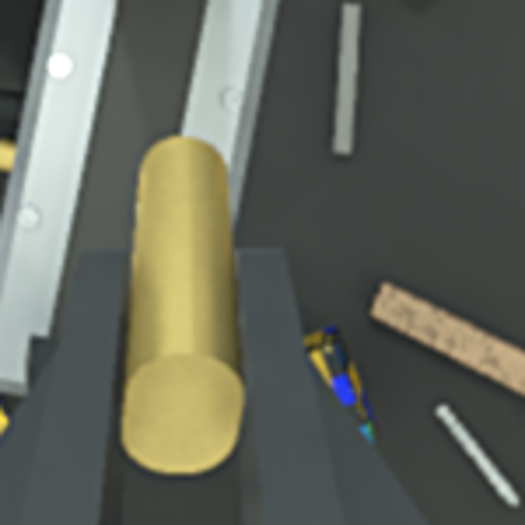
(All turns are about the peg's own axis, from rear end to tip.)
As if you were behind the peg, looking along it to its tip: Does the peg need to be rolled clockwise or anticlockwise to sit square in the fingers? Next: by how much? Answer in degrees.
7° anticlockwise

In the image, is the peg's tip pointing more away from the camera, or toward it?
Away
